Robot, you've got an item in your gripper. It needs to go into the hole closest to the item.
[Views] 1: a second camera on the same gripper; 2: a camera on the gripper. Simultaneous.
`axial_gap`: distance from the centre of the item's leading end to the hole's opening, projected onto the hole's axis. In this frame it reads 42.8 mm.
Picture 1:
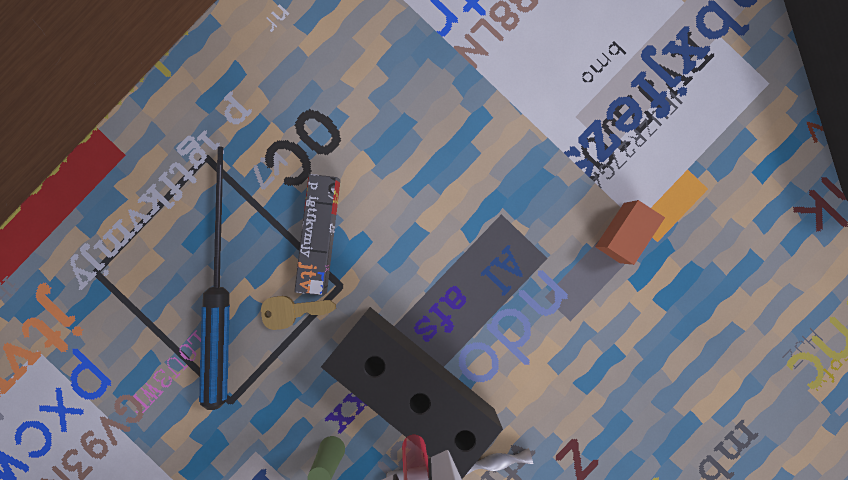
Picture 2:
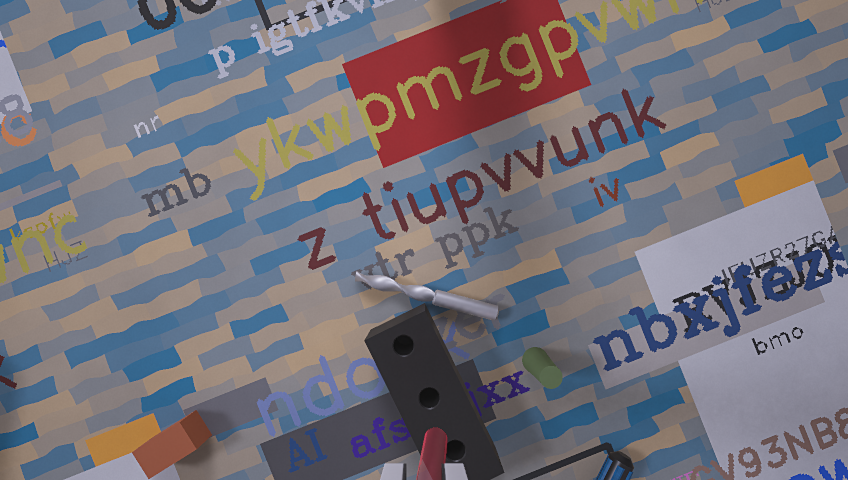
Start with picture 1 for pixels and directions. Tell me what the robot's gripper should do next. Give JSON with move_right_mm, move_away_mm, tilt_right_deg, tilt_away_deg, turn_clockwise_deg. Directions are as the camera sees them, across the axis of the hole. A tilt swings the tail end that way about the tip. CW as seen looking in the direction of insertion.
{"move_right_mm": 2.0, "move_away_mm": -0.9, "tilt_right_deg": -4, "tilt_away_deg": 6, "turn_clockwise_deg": 0}
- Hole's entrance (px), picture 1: [419, 403]
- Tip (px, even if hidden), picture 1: [413, 445]
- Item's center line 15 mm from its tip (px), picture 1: [415, 460]
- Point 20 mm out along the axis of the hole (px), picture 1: [419, 420]
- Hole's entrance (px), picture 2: [429, 398]
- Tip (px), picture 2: [436, 437]
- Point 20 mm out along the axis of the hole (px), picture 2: [430, 414]
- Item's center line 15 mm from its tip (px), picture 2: [433, 458]
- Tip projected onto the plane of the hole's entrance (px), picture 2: [433, 398]
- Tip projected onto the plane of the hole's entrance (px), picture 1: [415, 405]
